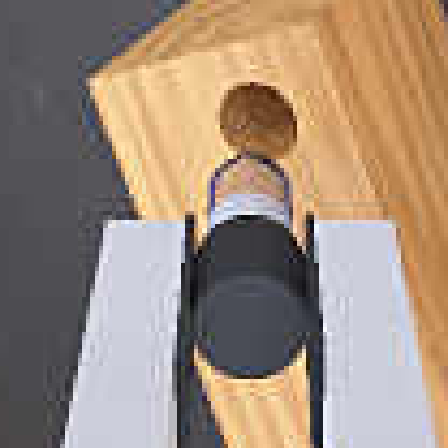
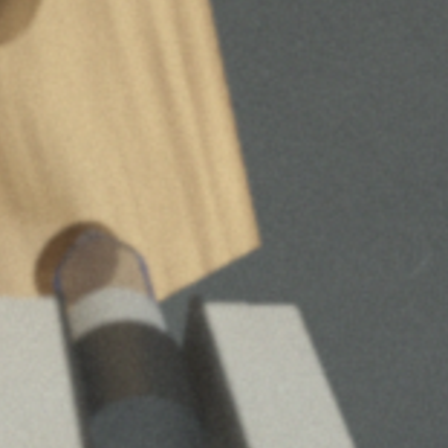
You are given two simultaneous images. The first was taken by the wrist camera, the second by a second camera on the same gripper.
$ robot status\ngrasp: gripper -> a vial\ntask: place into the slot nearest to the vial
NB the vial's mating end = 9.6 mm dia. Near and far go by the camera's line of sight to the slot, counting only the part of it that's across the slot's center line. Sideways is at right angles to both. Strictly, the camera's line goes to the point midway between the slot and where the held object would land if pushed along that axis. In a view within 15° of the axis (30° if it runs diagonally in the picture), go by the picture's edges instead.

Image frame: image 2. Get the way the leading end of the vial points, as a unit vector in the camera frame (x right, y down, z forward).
[0.00, -0.55, 0.83]
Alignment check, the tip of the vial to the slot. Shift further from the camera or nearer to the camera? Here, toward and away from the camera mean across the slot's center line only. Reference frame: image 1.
Nearer
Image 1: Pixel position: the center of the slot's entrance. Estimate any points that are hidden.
(257, 123)
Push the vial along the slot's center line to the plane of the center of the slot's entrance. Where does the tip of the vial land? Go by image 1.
(255, 153)
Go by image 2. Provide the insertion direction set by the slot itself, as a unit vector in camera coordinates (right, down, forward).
[-0.37, -0.52, 0.77]
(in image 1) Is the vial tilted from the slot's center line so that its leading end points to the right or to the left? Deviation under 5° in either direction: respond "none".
Left
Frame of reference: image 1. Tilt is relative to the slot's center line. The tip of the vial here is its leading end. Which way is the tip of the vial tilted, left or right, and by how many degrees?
Left, 17 degrees
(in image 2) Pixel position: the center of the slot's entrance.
(77, 264)
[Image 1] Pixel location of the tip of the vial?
(249, 160)
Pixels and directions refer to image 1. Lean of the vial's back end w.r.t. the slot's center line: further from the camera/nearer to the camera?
Nearer
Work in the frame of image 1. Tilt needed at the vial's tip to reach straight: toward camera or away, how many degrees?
Toward, 14°
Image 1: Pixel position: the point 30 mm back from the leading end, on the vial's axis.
(249, 288)
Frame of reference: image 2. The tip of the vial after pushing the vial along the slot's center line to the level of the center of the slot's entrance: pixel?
(83, 230)
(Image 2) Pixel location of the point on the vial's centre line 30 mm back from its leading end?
(128, 402)
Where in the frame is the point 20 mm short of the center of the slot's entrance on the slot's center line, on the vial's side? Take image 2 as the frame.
(171, 361)
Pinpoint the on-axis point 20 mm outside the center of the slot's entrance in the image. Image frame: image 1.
(191, 192)
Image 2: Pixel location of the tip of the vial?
(92, 238)
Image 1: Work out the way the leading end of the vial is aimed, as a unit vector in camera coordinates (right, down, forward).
[0.00, -0.23, 0.97]
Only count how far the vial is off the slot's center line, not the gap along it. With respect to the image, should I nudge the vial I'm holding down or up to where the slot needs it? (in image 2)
down
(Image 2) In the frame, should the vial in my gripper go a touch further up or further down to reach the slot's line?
down
